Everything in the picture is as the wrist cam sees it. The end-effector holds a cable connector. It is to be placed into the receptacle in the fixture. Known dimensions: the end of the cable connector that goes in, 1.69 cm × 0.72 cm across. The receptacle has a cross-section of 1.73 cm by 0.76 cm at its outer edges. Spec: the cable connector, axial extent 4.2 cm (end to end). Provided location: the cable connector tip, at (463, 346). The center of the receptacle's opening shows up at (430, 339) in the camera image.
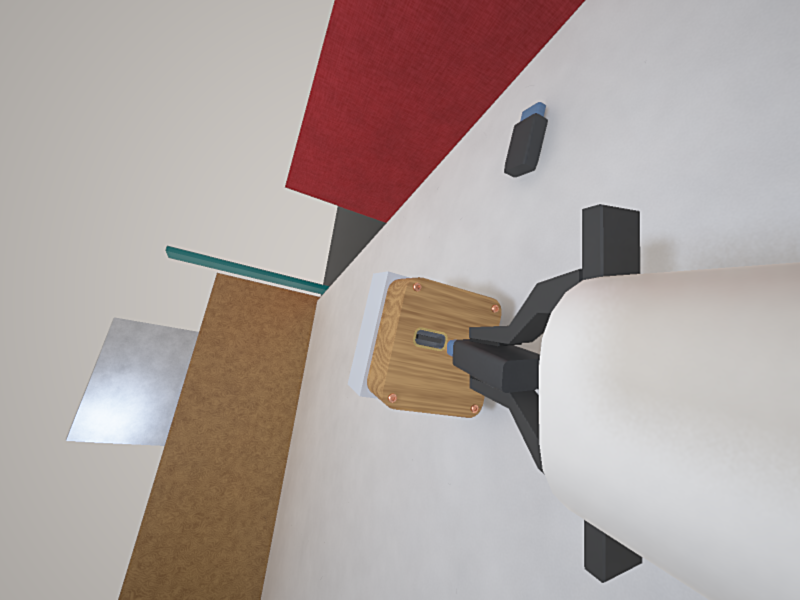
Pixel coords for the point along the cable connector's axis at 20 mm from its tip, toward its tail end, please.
(488, 358)
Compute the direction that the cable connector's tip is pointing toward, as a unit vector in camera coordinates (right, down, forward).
[-0.35, -0.10, 0.93]
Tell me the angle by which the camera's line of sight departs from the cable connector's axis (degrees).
33.6
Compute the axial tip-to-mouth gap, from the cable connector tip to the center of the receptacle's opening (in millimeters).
20.7
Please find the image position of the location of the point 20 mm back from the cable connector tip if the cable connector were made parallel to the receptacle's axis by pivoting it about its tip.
(490, 354)
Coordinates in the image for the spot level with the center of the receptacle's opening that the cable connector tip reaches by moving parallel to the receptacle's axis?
(440, 340)
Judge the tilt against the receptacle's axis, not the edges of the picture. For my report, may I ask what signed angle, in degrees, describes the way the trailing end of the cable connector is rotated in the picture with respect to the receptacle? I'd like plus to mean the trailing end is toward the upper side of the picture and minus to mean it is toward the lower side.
-5.0°
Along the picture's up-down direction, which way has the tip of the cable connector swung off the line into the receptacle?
Upward
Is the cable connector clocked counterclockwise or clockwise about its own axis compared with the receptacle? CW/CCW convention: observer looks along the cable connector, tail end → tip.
counterclockwise
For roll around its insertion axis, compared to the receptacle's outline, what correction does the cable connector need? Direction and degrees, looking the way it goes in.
Clockwise 13.2°
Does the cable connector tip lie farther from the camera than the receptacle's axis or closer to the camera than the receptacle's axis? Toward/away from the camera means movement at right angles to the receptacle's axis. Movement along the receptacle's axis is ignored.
farther
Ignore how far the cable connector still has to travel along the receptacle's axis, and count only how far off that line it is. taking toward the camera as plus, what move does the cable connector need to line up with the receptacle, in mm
+5.8 mm
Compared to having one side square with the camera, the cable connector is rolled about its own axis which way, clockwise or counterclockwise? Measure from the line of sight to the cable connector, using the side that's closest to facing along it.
counterclockwise
